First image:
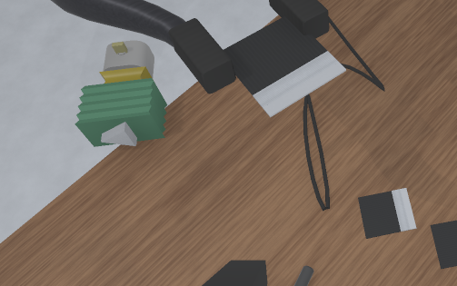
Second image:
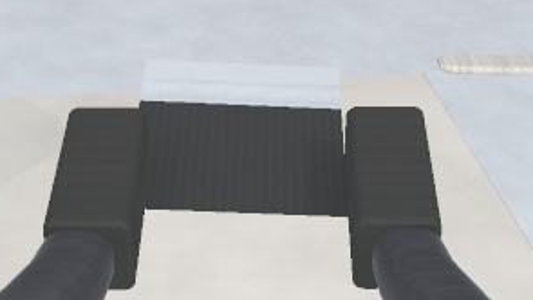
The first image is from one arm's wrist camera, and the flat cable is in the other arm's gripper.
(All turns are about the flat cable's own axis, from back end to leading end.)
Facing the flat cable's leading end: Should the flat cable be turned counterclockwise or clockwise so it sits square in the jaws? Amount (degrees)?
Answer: 3° clockwise
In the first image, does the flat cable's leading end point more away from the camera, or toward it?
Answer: toward
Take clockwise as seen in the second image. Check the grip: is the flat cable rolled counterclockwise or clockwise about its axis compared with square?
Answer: clockwise
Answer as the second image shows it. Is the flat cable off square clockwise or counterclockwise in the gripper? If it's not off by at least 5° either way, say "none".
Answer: none
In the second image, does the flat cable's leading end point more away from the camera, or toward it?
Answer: away
